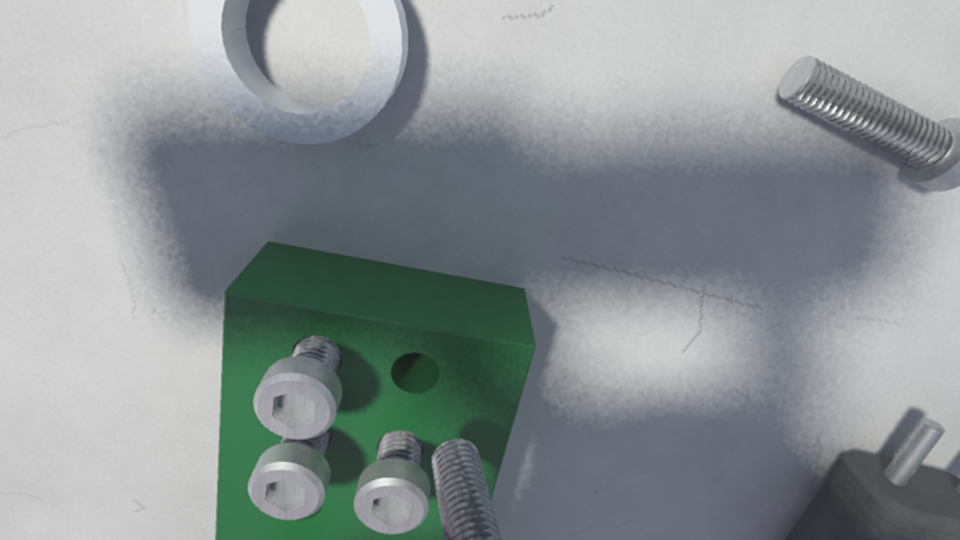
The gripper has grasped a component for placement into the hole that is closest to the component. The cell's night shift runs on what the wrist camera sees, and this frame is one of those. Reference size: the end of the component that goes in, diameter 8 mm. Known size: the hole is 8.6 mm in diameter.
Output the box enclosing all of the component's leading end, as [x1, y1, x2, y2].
[432, 438, 477, 474]
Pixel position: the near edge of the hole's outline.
[416, 352]
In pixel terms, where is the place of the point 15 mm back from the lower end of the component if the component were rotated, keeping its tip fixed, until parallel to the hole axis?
[452, 529]
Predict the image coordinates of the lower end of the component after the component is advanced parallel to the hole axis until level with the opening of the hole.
[456, 416]
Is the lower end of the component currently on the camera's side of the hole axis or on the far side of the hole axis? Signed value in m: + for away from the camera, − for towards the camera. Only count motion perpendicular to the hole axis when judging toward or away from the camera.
0.0087
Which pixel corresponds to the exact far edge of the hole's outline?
[413, 393]
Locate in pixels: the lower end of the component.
[454, 456]
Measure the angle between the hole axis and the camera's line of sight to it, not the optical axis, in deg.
34.5°
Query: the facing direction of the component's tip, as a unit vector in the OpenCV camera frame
[-0.18, -0.39, 0.90]
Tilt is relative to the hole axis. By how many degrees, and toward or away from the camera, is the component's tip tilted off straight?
1.6 degrees, away from the camera.
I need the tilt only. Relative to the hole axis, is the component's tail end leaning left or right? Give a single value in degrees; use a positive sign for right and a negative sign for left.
9.5
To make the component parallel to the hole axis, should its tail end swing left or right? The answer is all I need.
Left
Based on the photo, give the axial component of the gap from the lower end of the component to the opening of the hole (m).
0.0105 m
